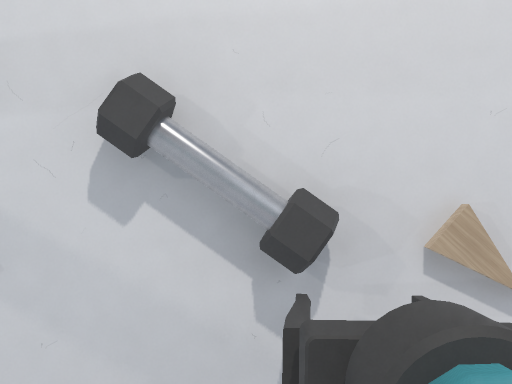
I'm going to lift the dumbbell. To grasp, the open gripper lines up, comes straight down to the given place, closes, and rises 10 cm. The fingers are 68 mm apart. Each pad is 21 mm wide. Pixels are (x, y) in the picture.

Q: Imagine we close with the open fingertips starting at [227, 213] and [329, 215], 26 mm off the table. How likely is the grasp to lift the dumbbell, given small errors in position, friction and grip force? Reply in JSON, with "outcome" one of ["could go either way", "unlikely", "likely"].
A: {"outcome": "unlikely"}
